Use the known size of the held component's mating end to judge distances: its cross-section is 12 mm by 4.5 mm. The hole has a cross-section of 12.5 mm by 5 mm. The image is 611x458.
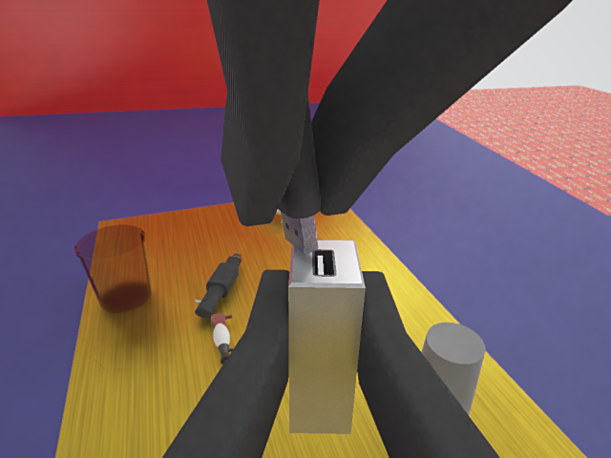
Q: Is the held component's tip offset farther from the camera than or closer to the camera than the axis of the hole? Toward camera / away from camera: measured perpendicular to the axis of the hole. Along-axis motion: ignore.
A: farther
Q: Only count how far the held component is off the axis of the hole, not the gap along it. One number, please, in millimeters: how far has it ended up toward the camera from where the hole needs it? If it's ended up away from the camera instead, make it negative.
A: -7 mm
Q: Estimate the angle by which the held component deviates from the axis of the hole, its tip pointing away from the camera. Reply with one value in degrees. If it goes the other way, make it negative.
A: 0.7
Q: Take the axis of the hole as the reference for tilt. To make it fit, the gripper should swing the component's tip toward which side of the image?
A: Left
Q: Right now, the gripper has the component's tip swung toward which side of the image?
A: Right
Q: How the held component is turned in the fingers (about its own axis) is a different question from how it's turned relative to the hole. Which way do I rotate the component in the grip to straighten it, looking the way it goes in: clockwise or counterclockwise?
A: clockwise
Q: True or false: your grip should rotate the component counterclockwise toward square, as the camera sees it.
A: False
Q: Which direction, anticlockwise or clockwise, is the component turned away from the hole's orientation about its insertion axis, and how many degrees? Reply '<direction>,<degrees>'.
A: anticlockwise,30.5
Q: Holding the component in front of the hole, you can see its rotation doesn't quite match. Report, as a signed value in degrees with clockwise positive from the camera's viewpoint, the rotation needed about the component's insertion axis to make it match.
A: +30.5 degrees
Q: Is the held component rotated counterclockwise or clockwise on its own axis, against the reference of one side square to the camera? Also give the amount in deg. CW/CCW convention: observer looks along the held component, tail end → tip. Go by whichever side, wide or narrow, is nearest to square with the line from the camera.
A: 25.4° counterclockwise
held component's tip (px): (301, 244)
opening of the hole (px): (323, 262)
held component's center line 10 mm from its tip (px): (296, 212)
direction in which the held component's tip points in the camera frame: [0.13, 0.88, 0.46]
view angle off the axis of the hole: 58.1°
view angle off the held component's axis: 60.4°
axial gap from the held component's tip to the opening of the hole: 1 mm
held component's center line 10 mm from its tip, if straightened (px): (301, 212)
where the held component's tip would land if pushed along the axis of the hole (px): (301, 248)
